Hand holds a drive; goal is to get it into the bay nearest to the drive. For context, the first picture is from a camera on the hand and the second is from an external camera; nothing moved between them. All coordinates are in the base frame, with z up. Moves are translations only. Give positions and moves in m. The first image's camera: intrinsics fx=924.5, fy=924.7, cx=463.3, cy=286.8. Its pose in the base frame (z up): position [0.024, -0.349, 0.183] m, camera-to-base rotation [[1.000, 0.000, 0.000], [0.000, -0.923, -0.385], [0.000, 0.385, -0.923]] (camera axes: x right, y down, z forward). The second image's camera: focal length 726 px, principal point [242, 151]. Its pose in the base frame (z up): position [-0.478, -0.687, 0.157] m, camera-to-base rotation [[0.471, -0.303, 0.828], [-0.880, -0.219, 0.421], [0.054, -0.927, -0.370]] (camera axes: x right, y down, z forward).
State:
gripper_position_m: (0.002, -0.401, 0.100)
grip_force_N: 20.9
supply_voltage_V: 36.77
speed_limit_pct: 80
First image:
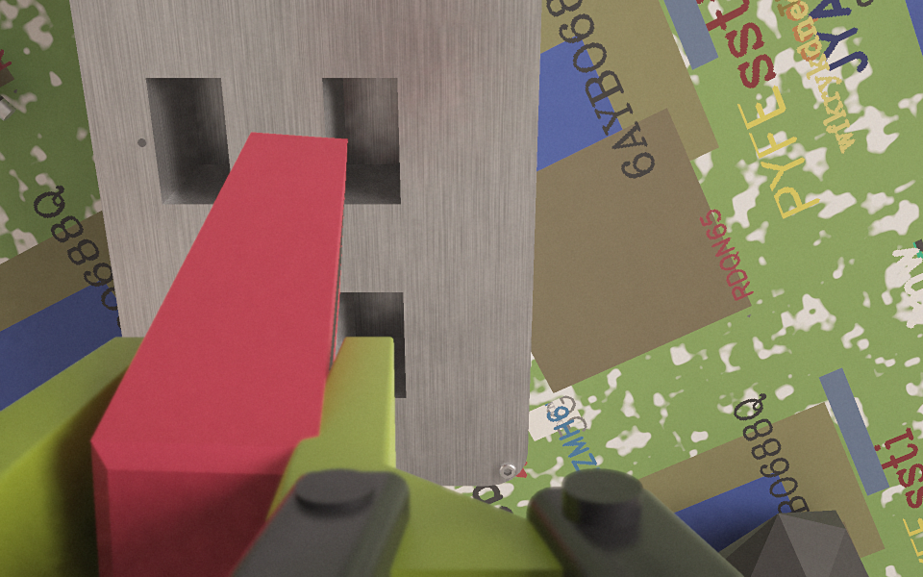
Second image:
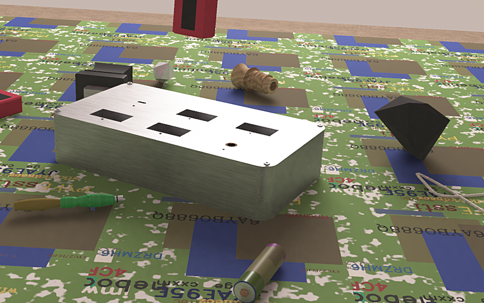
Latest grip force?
20.9 N

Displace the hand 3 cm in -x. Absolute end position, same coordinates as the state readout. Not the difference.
(-0.028, -0.401, 0.100)
